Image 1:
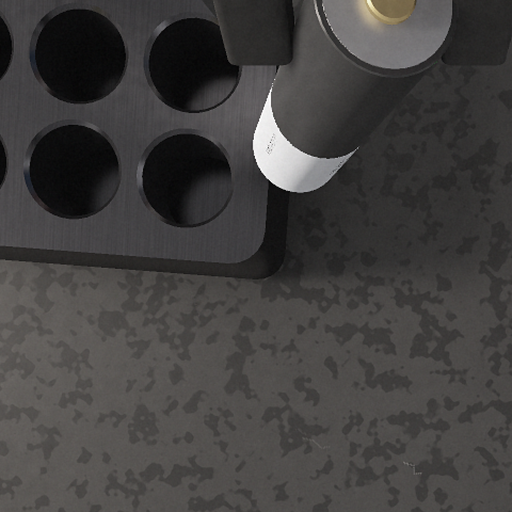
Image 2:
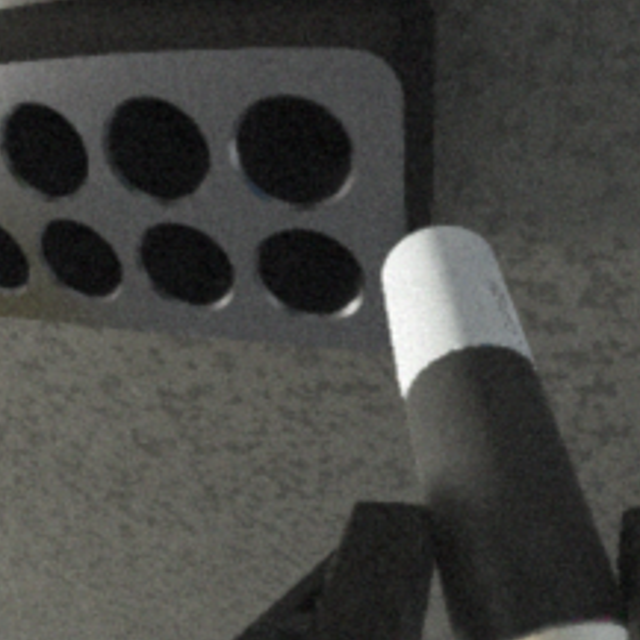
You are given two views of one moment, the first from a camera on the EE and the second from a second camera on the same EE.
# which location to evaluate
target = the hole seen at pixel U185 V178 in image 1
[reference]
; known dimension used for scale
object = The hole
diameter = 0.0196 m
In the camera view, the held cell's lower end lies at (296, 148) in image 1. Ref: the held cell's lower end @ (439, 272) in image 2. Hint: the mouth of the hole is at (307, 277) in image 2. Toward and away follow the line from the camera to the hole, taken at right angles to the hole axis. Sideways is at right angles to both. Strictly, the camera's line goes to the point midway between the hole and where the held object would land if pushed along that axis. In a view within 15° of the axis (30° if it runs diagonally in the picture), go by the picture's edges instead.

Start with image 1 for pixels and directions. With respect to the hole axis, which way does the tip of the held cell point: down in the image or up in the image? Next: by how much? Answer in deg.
0°
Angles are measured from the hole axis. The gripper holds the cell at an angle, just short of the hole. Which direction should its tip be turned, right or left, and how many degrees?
Right, 15 degrees
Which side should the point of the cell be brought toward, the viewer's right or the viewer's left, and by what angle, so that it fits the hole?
The viewer's right, 15°
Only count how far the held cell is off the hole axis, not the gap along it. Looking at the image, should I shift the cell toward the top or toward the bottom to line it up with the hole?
Shift it toward the bottom of the image.
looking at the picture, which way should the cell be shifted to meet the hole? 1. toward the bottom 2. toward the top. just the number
1
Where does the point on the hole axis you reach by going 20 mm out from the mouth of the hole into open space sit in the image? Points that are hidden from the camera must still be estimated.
(158, 152)
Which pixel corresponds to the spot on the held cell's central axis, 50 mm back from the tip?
(357, 50)
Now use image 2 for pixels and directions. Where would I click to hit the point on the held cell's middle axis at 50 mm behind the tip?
(514, 539)
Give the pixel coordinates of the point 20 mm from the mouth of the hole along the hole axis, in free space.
(277, 357)
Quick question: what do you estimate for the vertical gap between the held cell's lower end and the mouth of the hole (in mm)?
5 mm
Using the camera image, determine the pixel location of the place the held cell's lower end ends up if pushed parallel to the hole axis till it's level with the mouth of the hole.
(442, 254)
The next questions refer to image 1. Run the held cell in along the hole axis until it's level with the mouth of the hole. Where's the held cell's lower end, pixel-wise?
(299, 154)
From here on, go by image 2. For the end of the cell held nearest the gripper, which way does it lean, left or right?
right
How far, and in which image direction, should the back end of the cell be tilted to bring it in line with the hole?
14° to the left
